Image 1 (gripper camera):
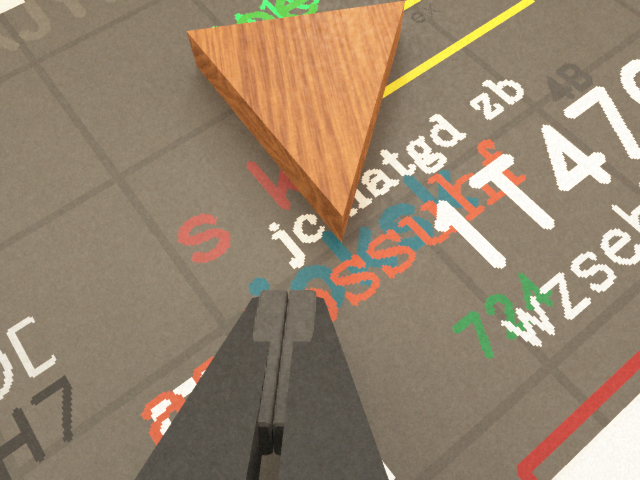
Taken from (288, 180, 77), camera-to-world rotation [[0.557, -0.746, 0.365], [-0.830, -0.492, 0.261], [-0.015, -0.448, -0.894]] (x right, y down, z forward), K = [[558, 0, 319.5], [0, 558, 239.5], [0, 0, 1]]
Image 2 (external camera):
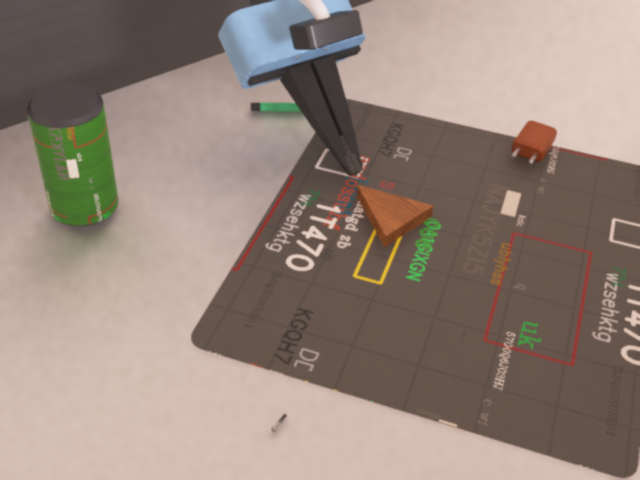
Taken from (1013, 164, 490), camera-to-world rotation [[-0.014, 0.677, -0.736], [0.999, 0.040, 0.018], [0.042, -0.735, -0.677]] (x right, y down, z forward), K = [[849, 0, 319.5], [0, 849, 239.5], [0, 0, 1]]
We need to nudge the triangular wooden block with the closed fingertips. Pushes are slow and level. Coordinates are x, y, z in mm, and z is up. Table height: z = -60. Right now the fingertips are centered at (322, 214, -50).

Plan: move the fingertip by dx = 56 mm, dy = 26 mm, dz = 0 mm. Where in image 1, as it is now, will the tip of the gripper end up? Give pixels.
(327, 104)

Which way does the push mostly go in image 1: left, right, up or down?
up

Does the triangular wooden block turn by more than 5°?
Yes.

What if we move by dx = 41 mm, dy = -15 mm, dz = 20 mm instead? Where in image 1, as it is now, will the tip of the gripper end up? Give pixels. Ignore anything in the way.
(437, 166)

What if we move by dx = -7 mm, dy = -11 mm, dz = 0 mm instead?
(309, 350)
